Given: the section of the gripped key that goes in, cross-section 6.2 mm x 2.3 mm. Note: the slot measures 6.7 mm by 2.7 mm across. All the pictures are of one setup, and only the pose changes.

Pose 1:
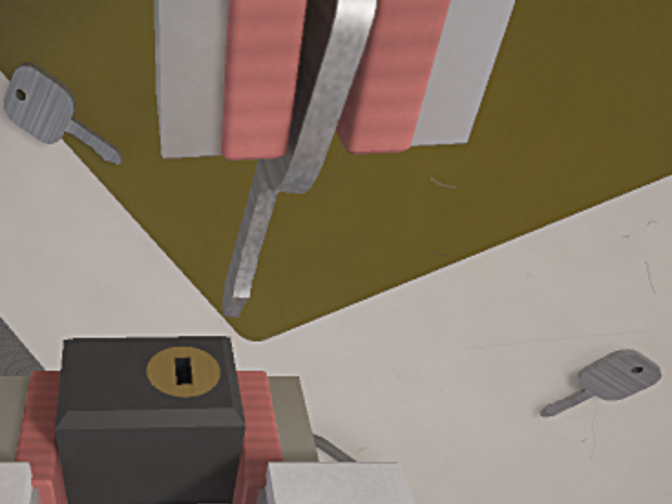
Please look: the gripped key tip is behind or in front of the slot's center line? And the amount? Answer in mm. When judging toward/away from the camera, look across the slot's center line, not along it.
1 mm in front
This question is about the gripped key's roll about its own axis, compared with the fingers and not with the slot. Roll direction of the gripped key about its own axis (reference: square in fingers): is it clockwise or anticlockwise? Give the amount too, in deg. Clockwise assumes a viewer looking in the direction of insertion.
0 degrees
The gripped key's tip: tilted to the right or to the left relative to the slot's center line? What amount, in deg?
8 degrees left
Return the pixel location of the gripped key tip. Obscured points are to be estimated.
[230, 312]

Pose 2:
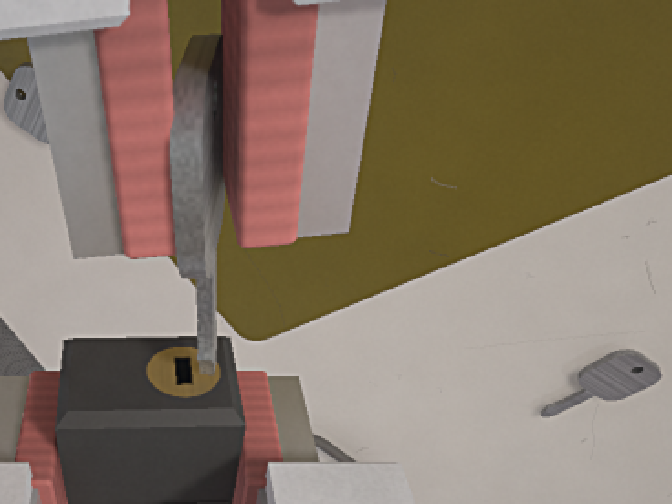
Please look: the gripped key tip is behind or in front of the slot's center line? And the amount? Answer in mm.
2 mm in front
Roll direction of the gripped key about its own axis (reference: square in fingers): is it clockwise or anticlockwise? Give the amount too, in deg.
12 degrees clockwise
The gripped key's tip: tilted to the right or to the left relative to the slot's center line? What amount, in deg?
5 degrees right
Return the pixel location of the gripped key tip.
[208, 370]

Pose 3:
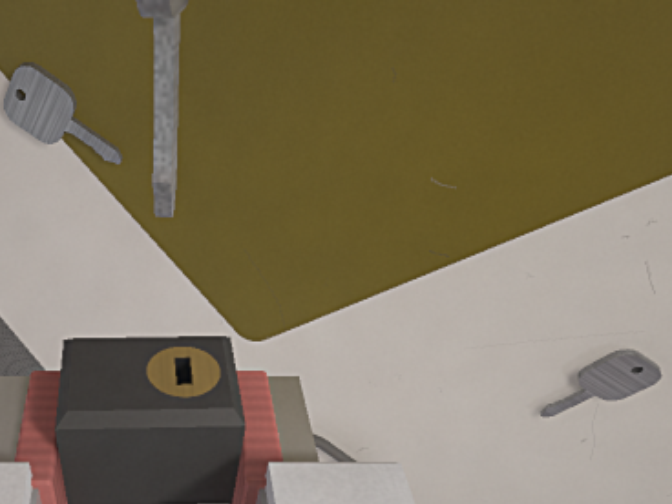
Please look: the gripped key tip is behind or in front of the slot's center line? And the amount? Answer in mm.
0 mm
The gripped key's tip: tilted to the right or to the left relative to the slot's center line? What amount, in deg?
1 degree right
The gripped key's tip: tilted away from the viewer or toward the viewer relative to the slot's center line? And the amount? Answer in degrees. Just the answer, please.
9 degrees toward
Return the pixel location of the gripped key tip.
[164, 214]

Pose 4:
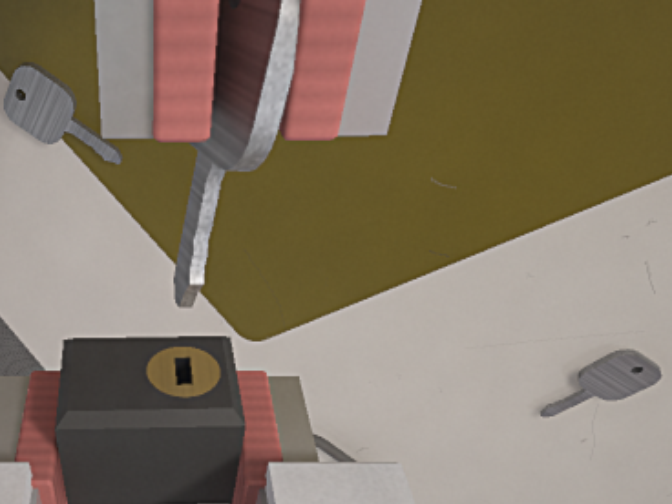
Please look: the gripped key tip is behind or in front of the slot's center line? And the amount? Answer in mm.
4 mm behind
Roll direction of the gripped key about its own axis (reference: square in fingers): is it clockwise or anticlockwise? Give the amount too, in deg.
17 degrees anticlockwise
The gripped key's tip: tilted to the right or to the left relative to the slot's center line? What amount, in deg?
8 degrees left
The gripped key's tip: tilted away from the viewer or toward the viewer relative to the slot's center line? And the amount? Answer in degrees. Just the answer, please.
10 degrees toward
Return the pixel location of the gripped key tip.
[183, 304]

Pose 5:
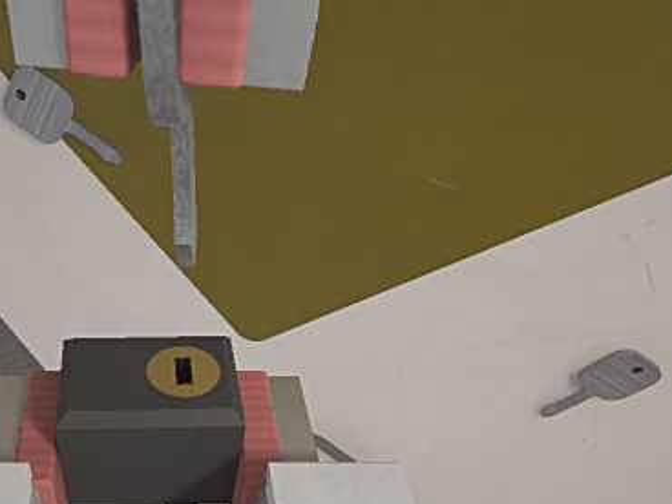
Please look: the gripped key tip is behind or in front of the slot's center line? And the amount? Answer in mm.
3 mm behind
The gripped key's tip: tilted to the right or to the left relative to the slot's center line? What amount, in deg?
5 degrees right
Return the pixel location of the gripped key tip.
[186, 264]

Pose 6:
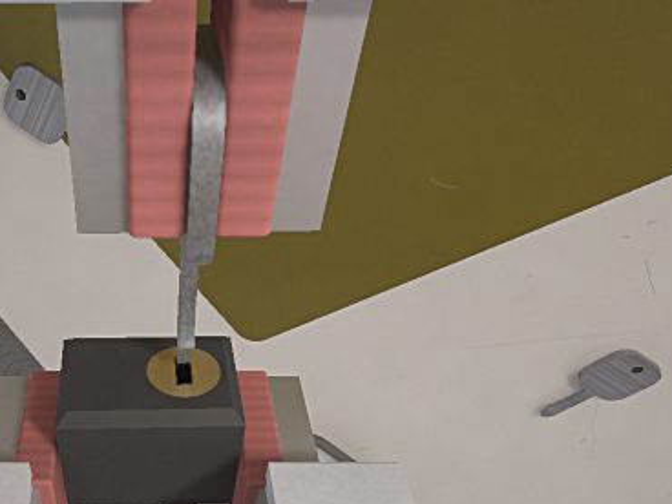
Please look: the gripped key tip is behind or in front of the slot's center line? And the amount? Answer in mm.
0 mm
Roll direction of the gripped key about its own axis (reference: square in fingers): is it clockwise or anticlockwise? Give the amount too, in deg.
0 degrees
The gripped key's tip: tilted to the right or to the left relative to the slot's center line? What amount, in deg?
0 degrees
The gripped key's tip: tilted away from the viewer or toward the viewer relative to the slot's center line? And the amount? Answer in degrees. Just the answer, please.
0 degrees
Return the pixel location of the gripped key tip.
[184, 359]

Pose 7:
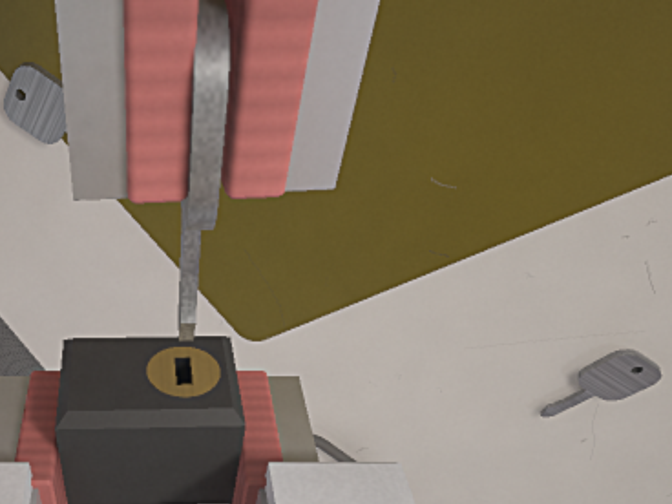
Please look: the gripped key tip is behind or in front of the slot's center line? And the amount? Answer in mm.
0 mm
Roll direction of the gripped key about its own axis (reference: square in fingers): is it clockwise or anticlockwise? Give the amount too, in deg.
4 degrees clockwise
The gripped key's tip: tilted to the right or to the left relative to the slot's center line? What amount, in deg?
0 degrees
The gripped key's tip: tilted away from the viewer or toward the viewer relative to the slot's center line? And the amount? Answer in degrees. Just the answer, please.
0 degrees
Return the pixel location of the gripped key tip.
[186, 336]

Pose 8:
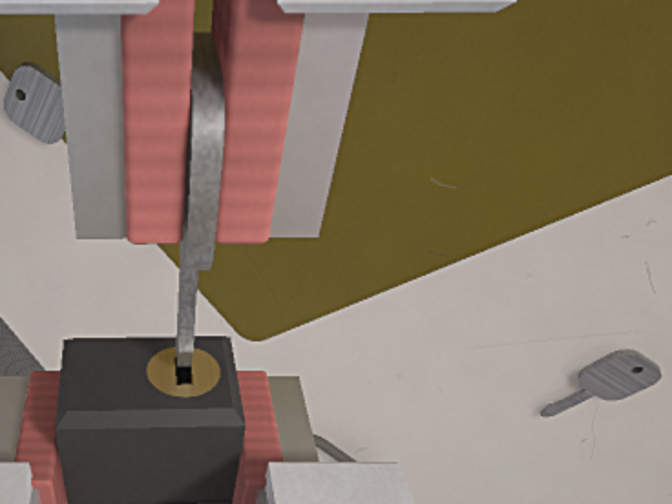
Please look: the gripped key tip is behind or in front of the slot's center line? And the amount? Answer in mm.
0 mm
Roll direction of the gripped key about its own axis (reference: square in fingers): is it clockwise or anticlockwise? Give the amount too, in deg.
1 degree anticlockwise
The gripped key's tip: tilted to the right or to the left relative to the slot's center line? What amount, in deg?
0 degrees
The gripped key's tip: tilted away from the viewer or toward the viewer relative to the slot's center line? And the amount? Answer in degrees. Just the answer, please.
0 degrees
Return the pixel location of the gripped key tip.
[183, 362]
